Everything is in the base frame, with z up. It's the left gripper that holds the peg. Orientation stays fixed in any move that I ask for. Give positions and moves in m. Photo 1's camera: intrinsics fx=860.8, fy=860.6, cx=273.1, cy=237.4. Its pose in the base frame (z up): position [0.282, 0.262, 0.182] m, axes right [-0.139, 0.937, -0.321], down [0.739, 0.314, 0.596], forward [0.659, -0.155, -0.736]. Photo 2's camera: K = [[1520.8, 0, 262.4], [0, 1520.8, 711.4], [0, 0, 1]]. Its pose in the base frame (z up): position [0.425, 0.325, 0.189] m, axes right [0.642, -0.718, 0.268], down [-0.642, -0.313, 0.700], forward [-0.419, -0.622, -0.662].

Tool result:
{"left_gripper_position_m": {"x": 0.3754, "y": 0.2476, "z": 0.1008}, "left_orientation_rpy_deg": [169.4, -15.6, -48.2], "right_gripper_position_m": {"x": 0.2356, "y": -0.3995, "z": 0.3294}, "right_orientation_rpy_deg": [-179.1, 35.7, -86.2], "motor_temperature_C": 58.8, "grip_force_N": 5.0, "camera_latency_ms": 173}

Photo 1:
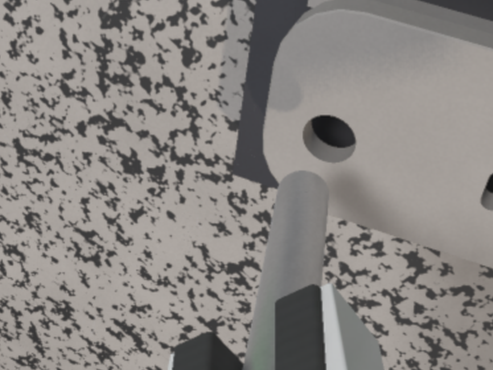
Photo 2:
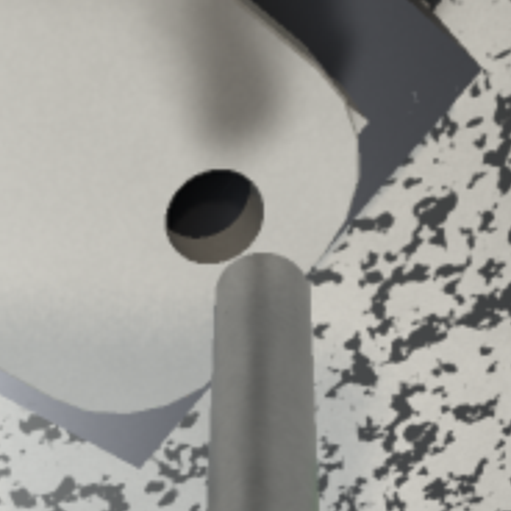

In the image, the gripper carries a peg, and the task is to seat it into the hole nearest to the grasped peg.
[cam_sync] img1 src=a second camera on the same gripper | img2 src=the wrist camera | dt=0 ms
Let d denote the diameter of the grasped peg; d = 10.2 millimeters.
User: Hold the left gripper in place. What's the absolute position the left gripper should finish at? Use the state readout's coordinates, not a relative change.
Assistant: {"x": 0.3754, "y": 0.2476, "z": 0.1008}
